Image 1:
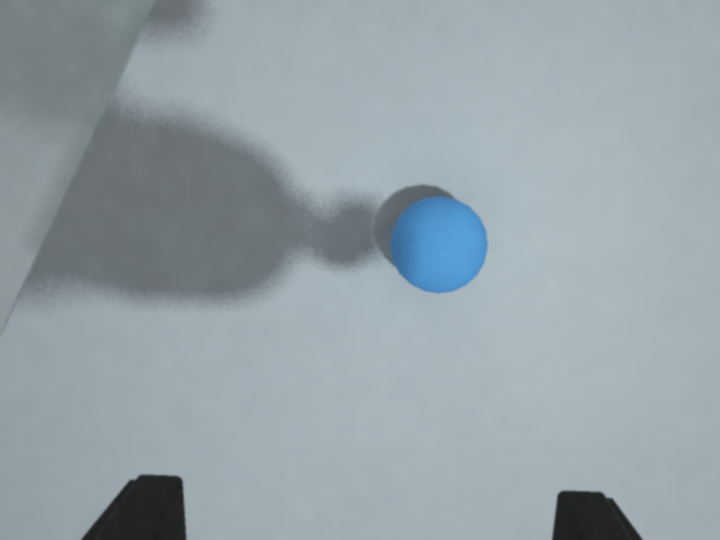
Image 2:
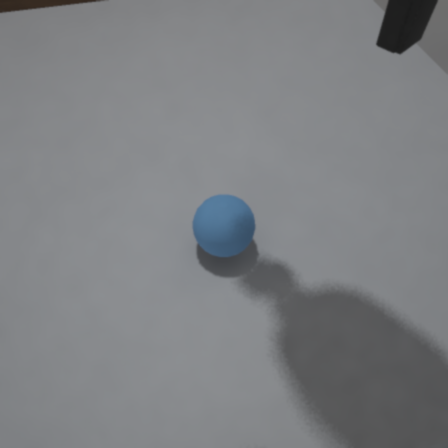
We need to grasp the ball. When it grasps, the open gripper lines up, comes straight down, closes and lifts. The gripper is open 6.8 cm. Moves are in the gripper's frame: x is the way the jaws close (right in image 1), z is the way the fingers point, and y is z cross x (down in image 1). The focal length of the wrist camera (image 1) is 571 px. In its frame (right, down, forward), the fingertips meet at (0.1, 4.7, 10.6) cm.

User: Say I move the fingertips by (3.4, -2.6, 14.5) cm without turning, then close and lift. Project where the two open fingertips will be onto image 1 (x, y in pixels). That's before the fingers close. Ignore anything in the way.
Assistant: (375, 237) and (538, 242)

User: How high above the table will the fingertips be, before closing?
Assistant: 2.3 cm

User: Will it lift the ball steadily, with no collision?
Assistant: Yes

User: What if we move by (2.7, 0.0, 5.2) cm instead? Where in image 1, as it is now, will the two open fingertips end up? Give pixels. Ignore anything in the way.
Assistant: (346, 395) and (597, 404)

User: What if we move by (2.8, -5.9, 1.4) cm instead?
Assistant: (343, 198) and (718, 208)
